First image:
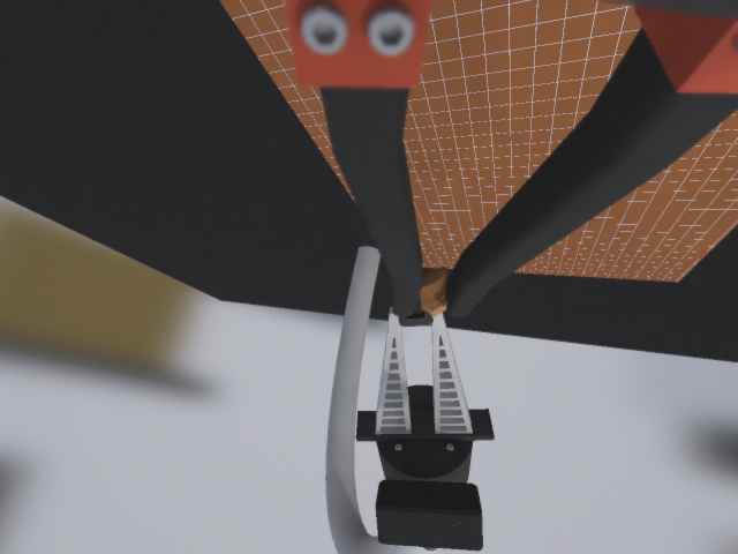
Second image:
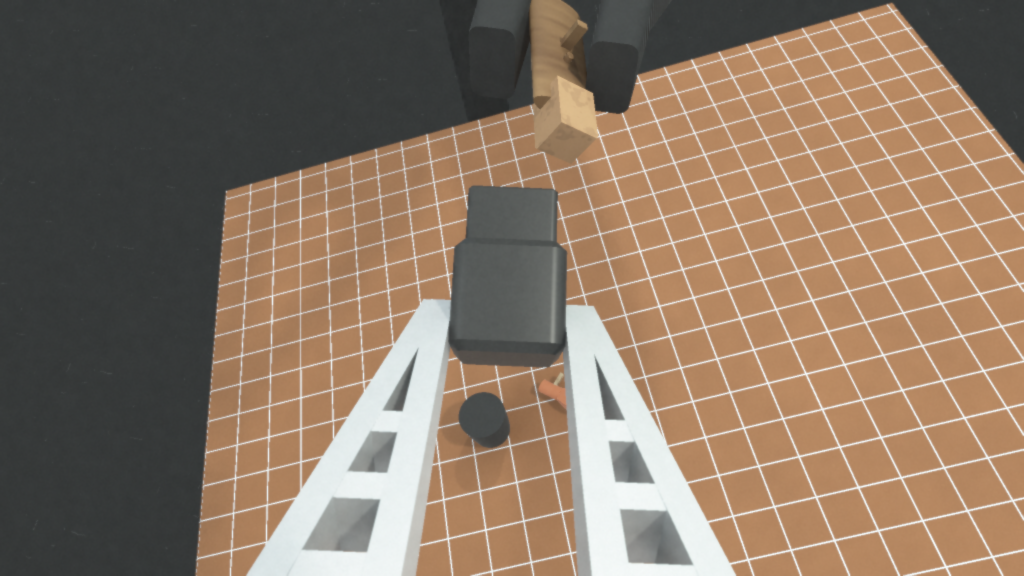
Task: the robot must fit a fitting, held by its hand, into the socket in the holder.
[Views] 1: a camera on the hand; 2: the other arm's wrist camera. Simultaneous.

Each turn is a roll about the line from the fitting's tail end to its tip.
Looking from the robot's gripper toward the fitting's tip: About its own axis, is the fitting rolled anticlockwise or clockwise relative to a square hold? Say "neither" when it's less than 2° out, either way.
Anticlockwise
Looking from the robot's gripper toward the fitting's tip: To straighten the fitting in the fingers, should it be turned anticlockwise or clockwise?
Clockwise
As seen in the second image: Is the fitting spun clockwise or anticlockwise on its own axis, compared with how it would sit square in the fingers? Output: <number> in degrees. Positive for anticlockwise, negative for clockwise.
-32
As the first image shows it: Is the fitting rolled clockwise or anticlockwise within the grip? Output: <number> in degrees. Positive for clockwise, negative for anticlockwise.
-32
